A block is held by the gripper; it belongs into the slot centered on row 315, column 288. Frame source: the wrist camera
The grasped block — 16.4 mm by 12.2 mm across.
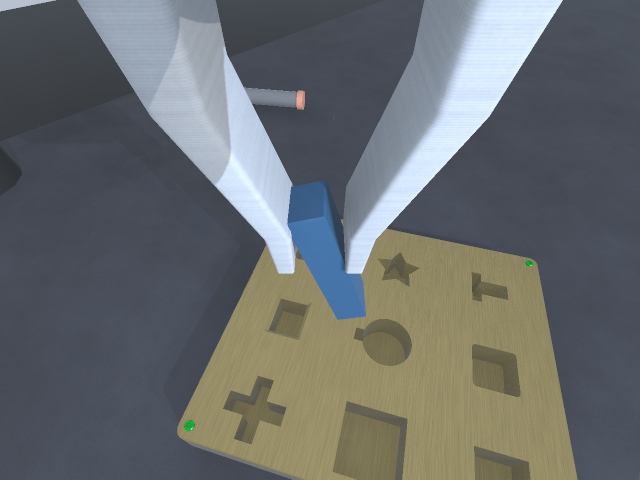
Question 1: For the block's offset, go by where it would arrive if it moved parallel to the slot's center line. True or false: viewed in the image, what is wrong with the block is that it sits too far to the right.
True
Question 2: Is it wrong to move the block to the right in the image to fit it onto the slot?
Yes
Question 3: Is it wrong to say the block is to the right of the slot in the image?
No
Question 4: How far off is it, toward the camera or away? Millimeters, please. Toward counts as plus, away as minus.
+15.5 mm
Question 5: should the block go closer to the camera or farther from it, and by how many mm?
farther from the camera, 15.5 mm
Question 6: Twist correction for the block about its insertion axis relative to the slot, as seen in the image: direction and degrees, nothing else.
clockwise 14°
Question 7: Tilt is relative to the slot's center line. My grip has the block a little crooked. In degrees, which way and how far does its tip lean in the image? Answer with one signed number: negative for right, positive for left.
-17°
